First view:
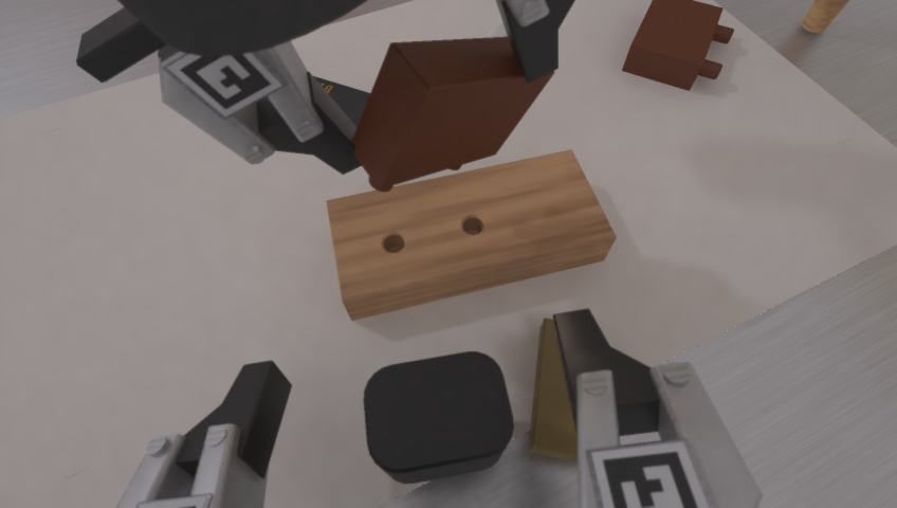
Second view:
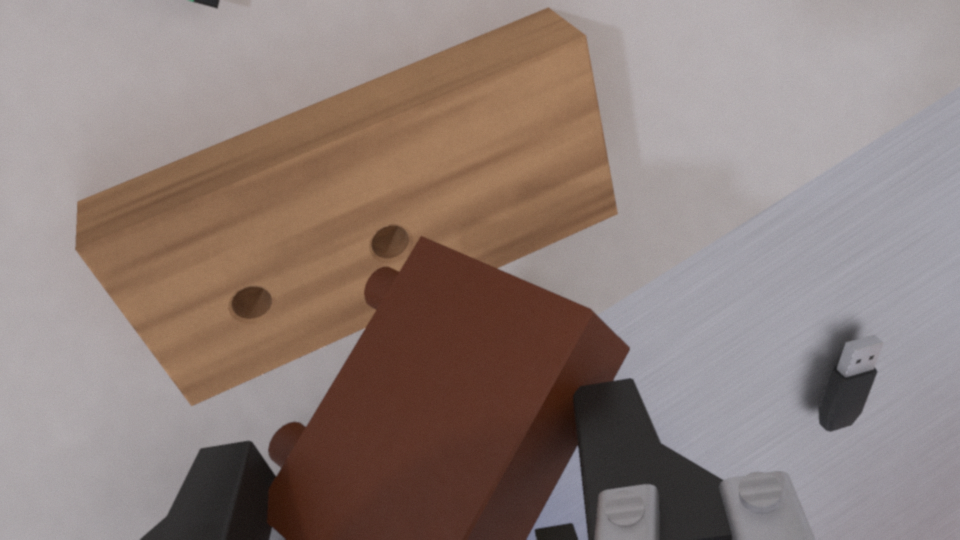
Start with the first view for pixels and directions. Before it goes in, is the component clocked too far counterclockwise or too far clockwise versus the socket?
counterclockwise

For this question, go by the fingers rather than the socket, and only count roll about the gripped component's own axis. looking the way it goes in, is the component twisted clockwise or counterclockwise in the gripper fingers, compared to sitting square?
counterclockwise

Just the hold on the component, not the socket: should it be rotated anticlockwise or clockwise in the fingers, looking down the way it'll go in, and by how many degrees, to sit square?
Clockwise, 23°

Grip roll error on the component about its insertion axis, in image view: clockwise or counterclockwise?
counterclockwise

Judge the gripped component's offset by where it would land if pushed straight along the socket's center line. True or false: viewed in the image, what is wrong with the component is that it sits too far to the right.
False

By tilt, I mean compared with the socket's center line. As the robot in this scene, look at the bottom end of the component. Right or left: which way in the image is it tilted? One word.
left

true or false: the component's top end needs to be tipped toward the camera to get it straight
true

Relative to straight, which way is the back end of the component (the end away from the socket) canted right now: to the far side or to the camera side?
Far side

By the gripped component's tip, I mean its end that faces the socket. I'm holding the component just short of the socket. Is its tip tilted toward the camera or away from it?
Toward the camera.

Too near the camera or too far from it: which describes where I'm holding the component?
Too far from it.

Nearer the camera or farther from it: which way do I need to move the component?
Nearer the camera.
